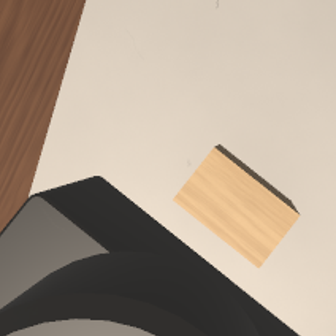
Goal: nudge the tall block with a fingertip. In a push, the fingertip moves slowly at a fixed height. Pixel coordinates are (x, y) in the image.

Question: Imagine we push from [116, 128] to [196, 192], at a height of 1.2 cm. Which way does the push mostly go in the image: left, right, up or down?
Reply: right

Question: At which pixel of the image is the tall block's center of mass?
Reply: [237, 200]

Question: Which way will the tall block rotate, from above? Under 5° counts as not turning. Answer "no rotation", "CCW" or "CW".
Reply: CCW
